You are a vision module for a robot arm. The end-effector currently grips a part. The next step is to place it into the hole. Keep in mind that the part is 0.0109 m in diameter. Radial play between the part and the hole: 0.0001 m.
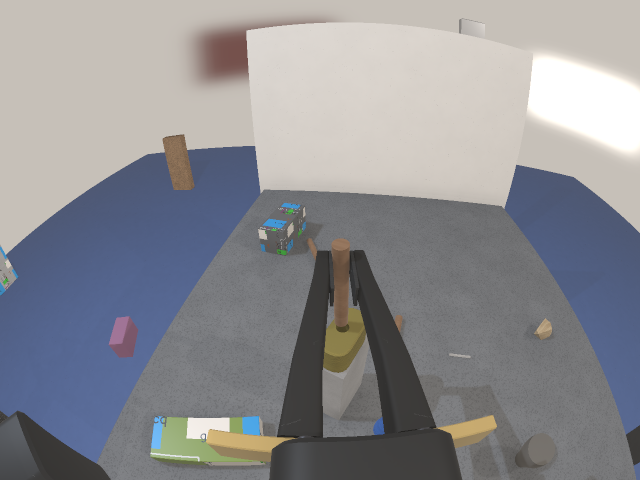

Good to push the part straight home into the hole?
No. Tilt the part's tail end 6.0 deg further from the camera, pivoting on its tip. Shift the part 1.4 mm to the right and 0.9 mm nearer to the camera. Then slide it straight in.
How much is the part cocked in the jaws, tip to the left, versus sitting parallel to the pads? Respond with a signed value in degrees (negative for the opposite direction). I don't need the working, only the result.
-3.4
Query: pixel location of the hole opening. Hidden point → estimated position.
(342, 327)
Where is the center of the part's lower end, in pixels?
(341, 321)
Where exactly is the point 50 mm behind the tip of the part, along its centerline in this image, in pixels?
(341, 280)
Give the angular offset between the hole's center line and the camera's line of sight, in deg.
38.0 deg
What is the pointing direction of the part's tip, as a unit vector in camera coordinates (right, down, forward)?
[0.06, 0.76, 0.64]
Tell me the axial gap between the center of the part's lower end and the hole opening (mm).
6.6 mm
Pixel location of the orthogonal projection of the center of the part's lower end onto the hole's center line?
(342, 322)
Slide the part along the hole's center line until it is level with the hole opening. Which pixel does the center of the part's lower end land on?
(340, 326)
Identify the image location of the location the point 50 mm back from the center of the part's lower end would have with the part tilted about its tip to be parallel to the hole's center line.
(343, 274)
